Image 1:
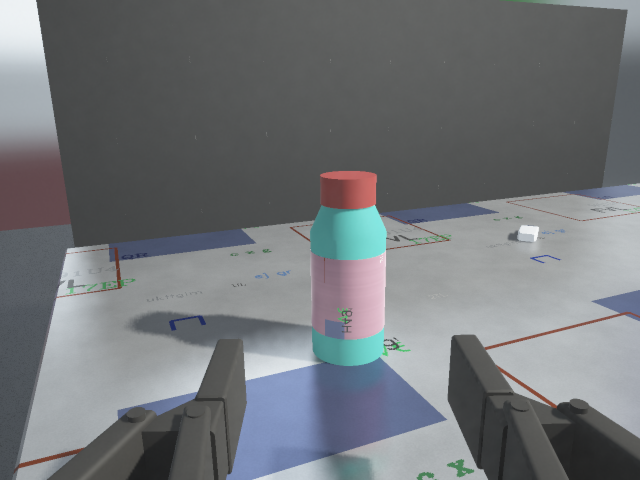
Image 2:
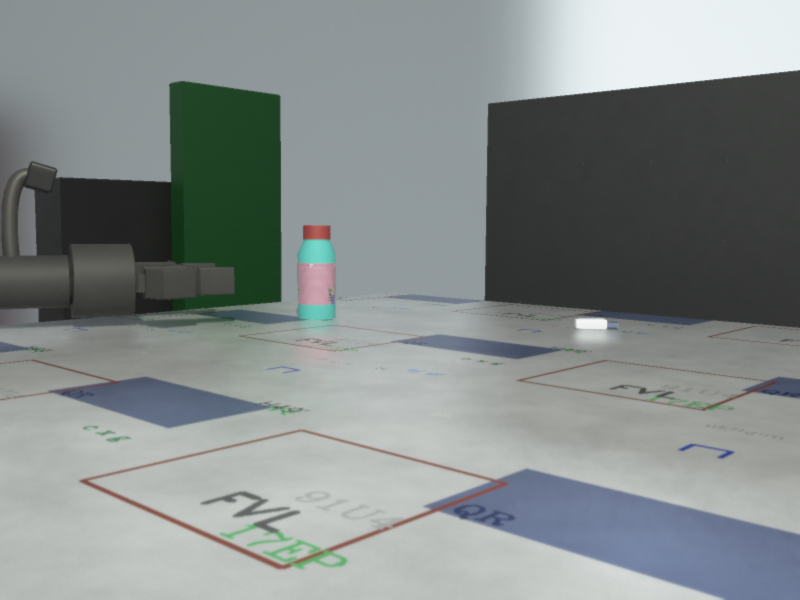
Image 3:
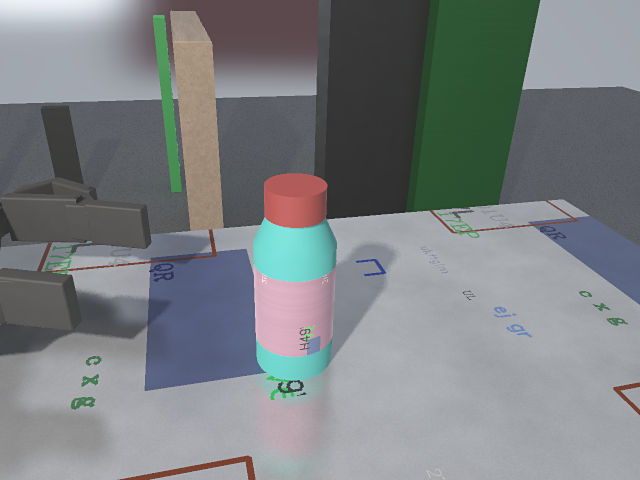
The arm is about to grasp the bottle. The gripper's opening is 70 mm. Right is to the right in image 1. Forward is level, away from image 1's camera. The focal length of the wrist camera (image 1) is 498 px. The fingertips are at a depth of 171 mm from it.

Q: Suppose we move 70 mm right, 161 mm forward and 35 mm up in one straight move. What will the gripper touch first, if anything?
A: The bottle

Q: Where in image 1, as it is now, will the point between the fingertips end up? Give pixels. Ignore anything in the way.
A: [443, 185]

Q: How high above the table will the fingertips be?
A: 78 mm

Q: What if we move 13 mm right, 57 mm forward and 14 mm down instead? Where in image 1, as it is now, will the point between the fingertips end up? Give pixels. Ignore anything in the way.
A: [369, 332]

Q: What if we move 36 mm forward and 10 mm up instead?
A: [342, 301]
